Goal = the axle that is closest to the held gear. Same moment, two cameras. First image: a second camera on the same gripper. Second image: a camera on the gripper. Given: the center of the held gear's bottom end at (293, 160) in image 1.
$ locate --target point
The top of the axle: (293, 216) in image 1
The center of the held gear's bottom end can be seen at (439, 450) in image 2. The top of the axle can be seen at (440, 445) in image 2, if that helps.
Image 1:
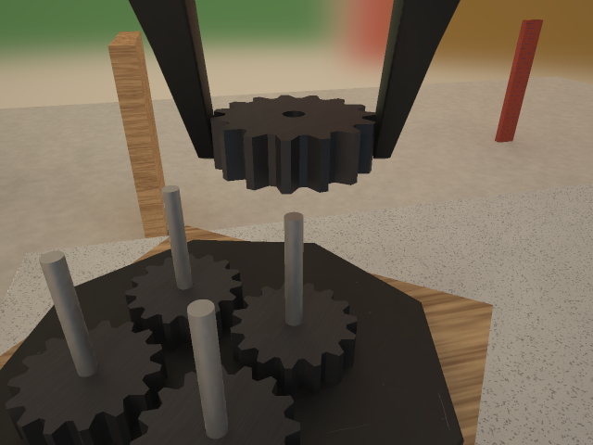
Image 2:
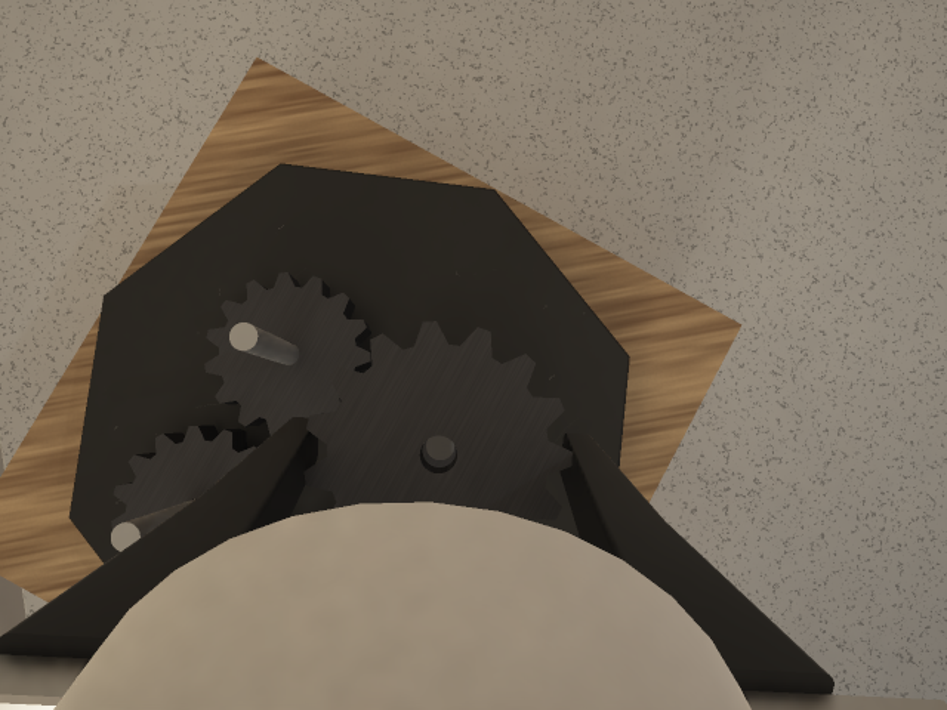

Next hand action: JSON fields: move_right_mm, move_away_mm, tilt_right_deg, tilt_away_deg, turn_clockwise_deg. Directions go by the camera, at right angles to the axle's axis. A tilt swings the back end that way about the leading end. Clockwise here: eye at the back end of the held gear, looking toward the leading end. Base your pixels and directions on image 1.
{"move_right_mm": 0.0, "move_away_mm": 0.1, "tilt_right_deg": 0, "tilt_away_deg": 0, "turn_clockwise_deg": 0}
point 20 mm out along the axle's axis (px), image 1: (293, 159)
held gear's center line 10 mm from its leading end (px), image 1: (293, 129)
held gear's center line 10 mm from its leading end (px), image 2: (438, 453)
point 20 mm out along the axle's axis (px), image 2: (439, 450)
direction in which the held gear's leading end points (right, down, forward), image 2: [-0.03, 0.07, 1.00]
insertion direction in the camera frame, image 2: [-0.03, 0.08, 1.00]
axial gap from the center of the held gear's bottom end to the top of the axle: 19.6 mm
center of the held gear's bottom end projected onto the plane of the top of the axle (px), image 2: (440, 446)
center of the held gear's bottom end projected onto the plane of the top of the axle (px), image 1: (293, 216)
